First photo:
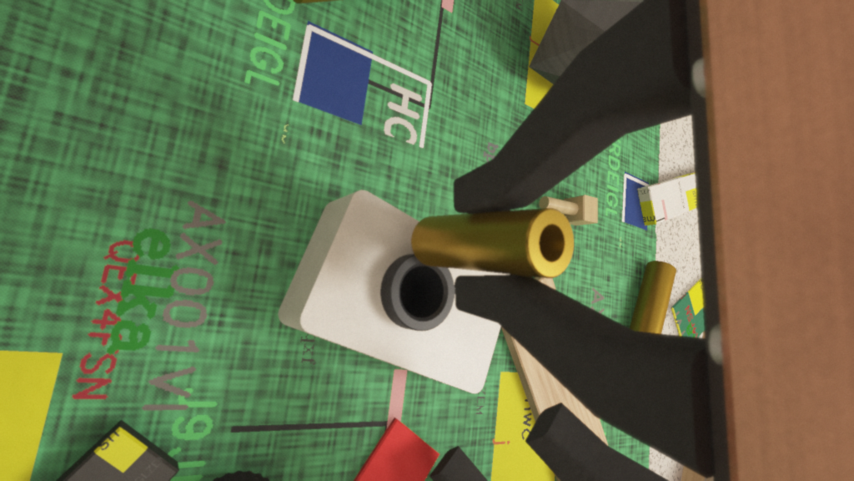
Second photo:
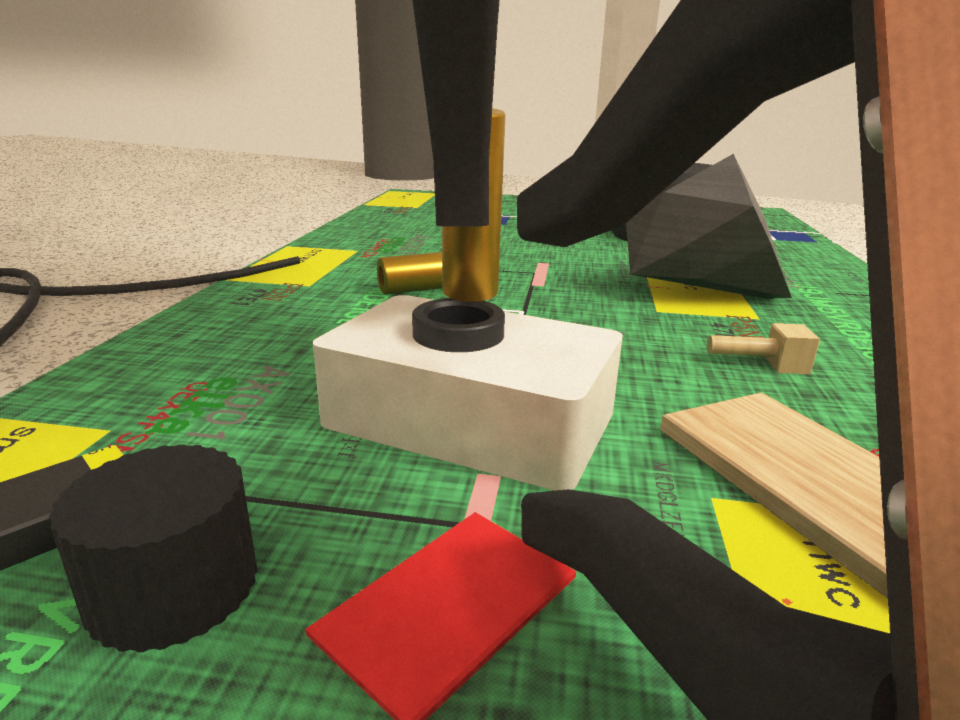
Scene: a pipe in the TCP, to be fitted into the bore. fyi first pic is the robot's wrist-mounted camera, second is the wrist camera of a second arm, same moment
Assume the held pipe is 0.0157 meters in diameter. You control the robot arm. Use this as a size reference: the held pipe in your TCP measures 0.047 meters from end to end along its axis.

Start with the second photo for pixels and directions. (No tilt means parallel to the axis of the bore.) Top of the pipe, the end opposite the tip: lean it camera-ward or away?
Away
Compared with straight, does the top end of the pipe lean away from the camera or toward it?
toward
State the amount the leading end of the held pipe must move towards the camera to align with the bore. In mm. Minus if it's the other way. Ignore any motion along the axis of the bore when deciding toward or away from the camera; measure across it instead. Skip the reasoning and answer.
16
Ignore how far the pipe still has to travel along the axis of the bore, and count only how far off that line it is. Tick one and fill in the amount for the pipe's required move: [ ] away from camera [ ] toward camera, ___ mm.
Toward camera, 16 mm
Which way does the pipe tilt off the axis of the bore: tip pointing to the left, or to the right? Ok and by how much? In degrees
0 degrees
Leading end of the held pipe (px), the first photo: (432, 241)
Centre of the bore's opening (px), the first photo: (424, 291)
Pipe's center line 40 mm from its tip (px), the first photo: (528, 242)
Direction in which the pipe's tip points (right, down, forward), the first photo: [-0.55, -0.01, 0.84]
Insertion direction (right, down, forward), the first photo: [-0.55, 0.07, 0.83]
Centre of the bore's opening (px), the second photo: (458, 311)
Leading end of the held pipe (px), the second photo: (470, 290)
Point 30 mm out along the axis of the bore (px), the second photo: (459, 193)
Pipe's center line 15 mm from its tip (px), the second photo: (471, 238)
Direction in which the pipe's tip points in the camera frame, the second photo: [-0.02, 0.87, 0.48]
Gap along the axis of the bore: 1 mm
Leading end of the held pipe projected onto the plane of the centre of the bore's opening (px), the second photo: (470, 293)
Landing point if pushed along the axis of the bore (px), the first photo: (431, 241)
